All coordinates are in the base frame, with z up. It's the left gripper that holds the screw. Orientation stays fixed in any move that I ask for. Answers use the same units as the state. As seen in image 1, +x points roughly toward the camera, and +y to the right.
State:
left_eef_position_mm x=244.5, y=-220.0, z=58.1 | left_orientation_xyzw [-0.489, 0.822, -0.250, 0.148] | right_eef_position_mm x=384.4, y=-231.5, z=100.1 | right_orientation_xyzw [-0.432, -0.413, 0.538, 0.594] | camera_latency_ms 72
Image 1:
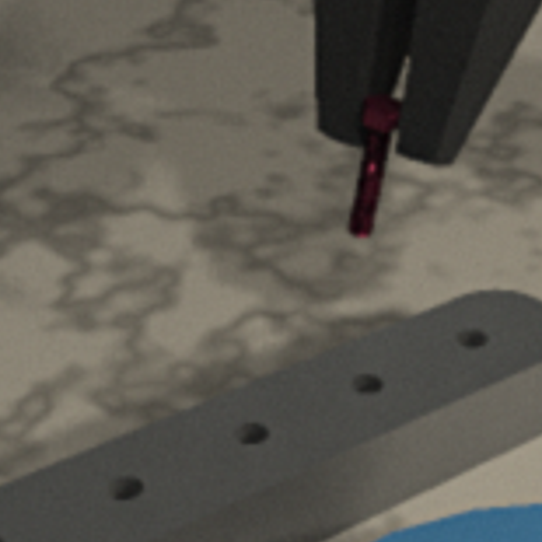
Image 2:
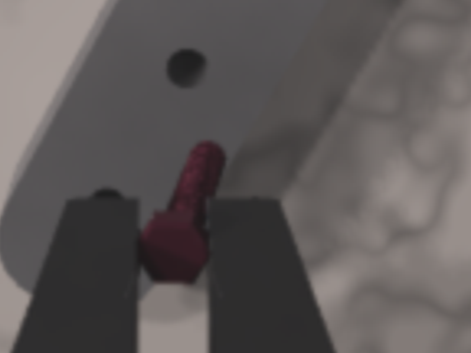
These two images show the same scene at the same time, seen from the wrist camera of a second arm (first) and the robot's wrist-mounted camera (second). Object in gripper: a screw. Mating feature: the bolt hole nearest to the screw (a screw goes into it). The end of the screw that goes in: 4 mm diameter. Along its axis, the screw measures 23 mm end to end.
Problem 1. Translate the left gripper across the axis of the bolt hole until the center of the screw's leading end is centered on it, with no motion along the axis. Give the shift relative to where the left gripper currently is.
x=1.3, y=1.5, z=0.0
